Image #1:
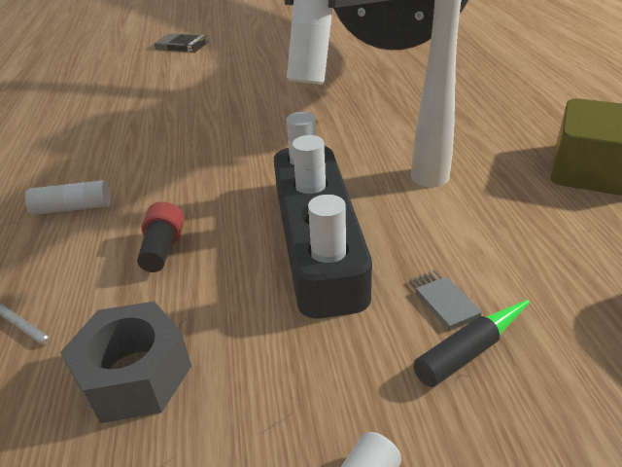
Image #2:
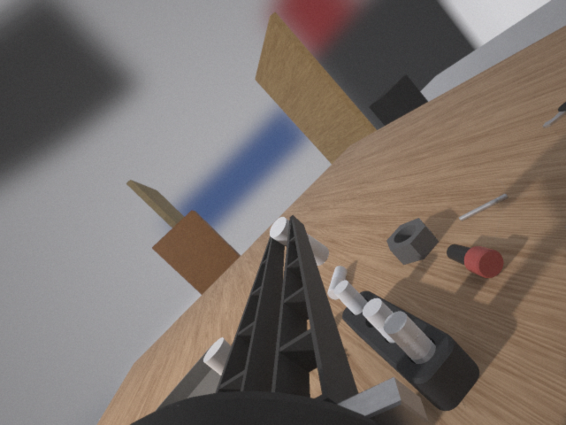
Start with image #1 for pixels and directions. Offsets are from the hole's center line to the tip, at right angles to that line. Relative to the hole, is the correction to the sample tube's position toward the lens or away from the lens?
Toward the lens
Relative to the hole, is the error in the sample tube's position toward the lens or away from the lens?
Away from the lens
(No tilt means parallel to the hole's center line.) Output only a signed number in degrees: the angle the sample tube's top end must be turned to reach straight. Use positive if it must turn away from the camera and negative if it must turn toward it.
-21
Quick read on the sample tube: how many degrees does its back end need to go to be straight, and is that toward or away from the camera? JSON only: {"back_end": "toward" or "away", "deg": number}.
{"back_end": "toward", "deg": 21}
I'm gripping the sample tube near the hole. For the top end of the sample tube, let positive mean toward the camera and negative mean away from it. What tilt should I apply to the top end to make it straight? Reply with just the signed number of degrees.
21
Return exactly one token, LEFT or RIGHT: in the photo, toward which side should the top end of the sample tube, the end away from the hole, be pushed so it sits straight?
LEFT
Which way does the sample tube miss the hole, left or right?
left
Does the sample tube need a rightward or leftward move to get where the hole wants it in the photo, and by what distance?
Rightward, 3 mm
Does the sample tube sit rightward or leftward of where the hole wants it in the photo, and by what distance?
Leftward, 3 mm
